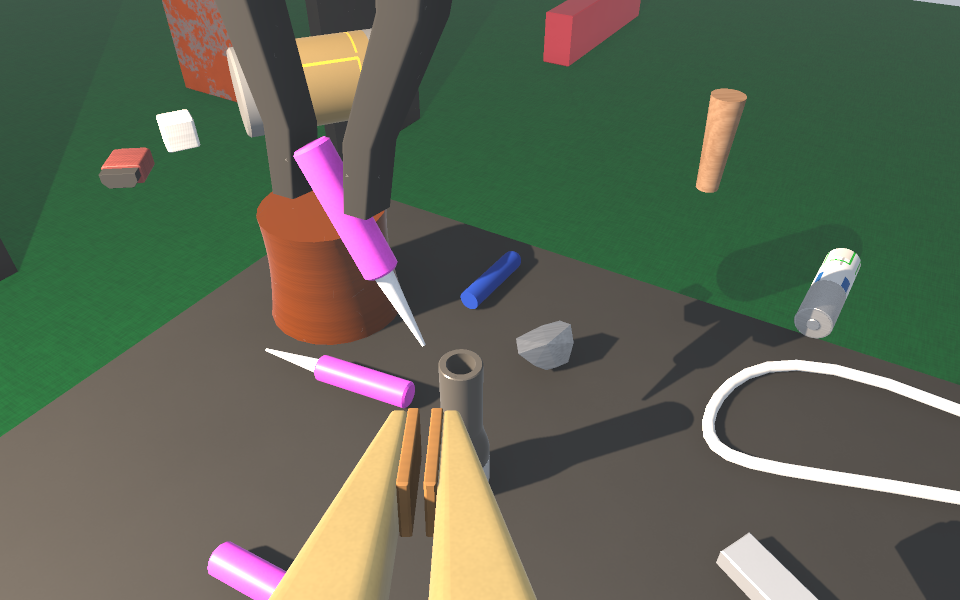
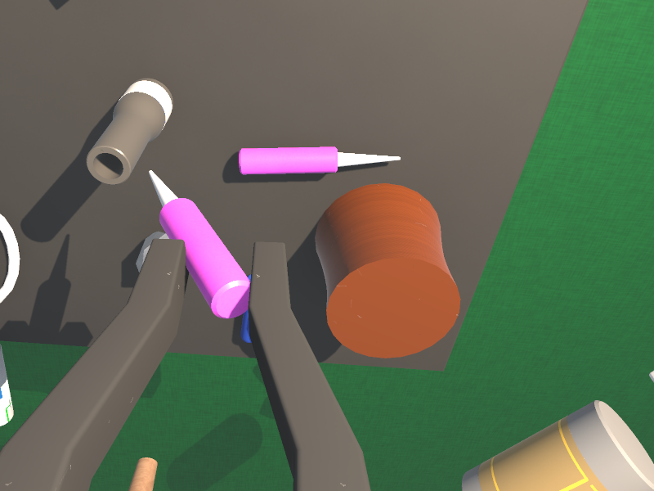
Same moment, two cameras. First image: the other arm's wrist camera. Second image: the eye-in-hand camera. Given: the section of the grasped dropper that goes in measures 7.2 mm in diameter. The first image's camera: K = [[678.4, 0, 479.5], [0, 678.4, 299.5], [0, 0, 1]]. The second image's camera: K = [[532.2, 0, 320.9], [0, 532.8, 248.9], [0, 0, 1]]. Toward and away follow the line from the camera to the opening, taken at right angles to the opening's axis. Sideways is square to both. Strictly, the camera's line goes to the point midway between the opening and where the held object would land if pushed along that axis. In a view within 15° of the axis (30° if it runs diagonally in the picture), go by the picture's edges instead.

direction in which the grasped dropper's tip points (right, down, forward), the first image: [0.42, 0.82, 0.39]
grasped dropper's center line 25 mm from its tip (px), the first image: [390, 286]
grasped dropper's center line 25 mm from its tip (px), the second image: [171, 204]
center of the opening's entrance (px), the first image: [460, 363]
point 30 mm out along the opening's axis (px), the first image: [459, 296]
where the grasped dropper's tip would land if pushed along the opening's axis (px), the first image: [423, 348]
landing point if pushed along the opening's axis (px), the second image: [151, 170]

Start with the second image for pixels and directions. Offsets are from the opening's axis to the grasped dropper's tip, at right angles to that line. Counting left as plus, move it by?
13.5 mm

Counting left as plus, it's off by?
-13.5 mm
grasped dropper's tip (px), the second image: [150, 172]
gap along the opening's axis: 1.8 mm
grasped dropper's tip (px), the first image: [423, 345]

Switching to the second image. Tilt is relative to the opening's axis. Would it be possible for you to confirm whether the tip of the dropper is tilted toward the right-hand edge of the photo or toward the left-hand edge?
It is tilted toward the left-hand edge.

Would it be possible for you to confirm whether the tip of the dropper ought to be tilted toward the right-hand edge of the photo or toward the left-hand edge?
It ought to be tilted toward the right-hand edge.
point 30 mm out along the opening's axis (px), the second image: [80, 209]
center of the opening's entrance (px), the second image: [108, 166]

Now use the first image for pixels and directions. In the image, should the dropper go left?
No
